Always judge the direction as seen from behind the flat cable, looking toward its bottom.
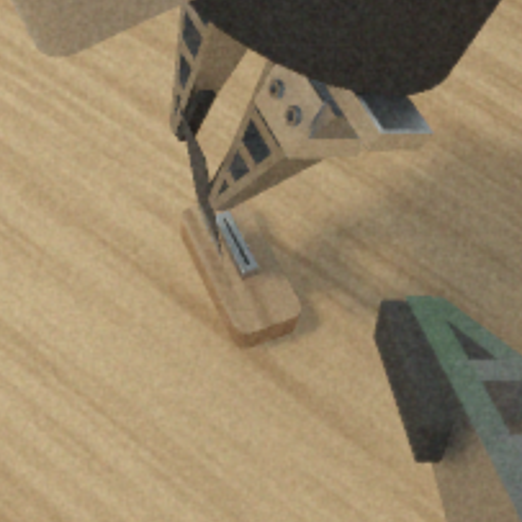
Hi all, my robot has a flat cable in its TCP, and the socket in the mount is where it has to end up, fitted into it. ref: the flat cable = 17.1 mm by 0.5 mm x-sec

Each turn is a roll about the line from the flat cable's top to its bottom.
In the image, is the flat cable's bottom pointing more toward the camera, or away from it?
away
